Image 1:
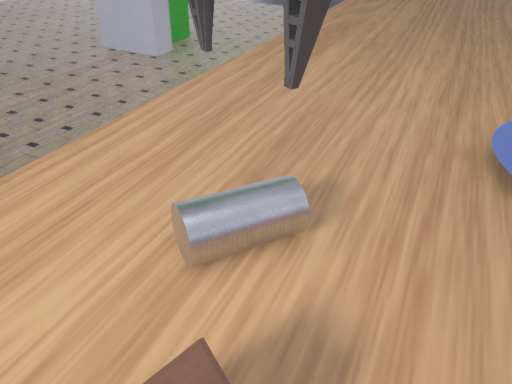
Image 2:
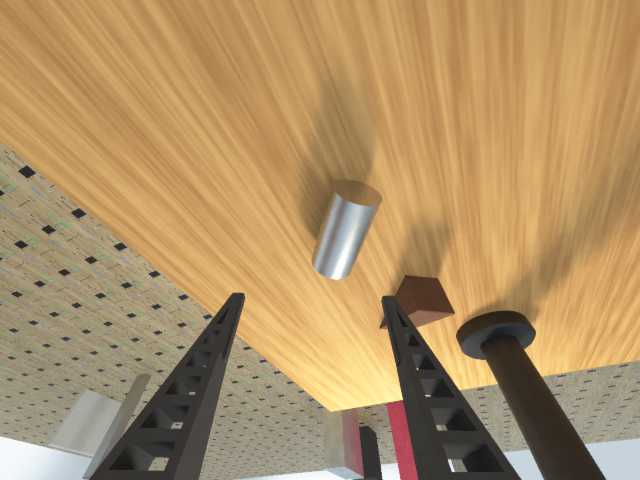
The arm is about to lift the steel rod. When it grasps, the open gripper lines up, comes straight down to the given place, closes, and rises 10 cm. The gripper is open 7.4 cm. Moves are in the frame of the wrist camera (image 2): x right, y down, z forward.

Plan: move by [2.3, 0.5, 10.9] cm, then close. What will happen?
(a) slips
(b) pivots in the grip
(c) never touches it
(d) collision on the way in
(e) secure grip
c

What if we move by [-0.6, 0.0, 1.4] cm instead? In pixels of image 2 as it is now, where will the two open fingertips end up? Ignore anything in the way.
[240, 290] and [365, 292]

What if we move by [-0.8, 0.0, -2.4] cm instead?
[211, 307] and [376, 310]

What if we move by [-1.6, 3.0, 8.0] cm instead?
[253, 310] and [340, 312]

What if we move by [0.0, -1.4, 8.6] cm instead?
[273, 257] and [357, 259]
